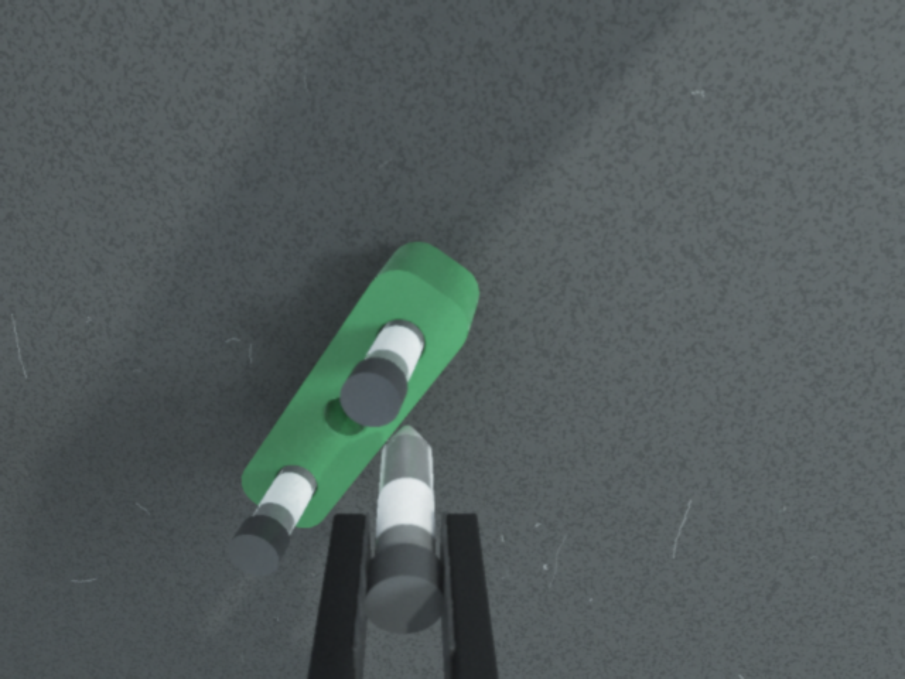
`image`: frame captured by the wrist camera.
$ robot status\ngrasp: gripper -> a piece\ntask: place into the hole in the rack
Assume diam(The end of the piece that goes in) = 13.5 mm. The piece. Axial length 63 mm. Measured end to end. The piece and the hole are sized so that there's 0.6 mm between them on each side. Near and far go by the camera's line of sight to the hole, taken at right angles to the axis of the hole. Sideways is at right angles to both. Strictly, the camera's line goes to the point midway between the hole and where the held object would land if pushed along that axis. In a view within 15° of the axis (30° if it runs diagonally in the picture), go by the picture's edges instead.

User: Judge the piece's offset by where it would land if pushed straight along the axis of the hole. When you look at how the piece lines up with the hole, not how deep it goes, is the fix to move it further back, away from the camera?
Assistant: Yes
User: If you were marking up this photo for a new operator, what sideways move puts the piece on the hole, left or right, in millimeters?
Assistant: Left, 18.9 mm
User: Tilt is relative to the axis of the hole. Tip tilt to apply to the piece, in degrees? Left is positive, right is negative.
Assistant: -11°
